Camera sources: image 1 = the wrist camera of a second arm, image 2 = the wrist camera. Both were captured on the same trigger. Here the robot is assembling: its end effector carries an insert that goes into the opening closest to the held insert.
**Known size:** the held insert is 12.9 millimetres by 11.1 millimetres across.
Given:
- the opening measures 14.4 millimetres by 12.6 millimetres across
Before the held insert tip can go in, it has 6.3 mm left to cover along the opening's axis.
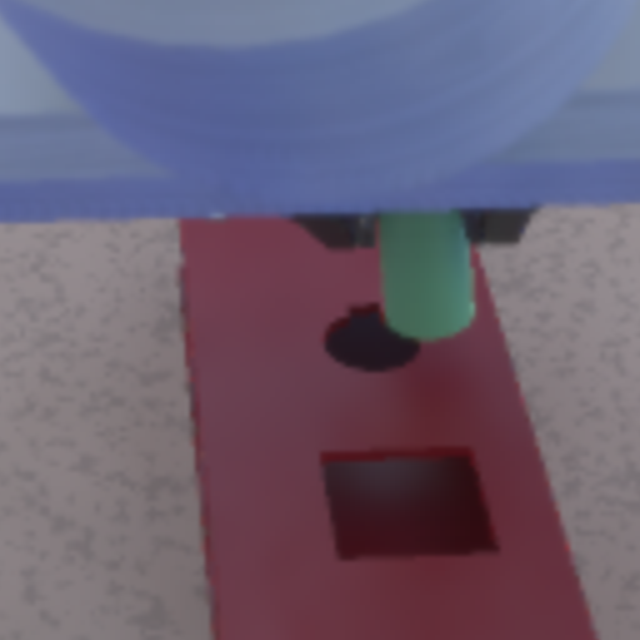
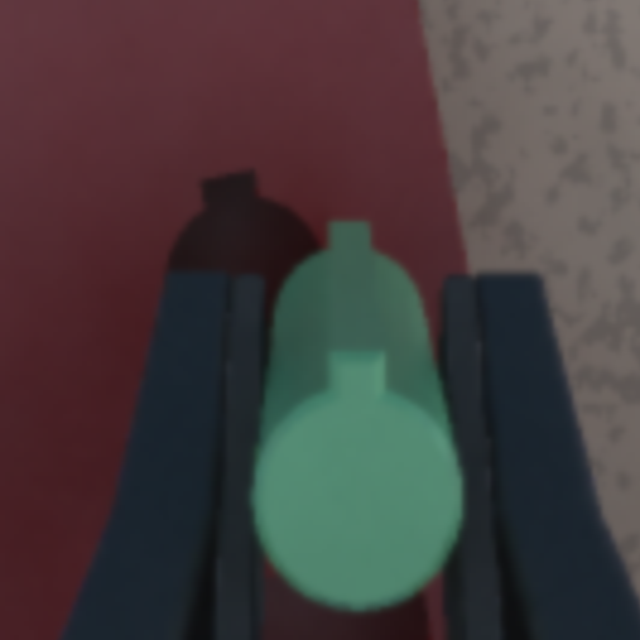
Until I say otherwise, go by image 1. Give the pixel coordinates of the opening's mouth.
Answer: [371, 341]
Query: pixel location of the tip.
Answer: [430, 315]
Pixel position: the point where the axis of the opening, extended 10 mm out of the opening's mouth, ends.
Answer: [374, 279]
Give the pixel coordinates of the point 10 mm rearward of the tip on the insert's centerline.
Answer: [424, 251]
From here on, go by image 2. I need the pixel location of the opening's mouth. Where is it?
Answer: [245, 281]
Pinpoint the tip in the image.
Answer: [349, 323]
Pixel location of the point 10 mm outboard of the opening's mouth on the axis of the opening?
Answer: [256, 308]
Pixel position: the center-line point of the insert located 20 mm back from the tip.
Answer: [352, 394]
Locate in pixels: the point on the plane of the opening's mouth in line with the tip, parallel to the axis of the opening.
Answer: [338, 305]
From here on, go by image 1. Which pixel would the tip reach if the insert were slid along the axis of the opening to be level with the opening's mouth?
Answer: [427, 354]
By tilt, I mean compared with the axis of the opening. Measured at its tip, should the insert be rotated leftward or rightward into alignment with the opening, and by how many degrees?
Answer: Leftward, 7°
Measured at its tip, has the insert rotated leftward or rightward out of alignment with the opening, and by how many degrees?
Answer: Rightward, 7°
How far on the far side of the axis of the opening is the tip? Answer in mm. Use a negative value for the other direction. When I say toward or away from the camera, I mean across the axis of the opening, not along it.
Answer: -2.0
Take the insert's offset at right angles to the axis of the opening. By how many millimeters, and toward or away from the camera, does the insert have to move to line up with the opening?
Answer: 2.0 mm away from the camera.
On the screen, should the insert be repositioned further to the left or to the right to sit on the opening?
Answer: It should be repositioned further to the left.
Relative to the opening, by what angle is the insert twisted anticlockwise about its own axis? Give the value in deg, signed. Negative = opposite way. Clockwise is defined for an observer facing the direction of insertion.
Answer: -11
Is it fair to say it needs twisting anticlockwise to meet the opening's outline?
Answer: Yes
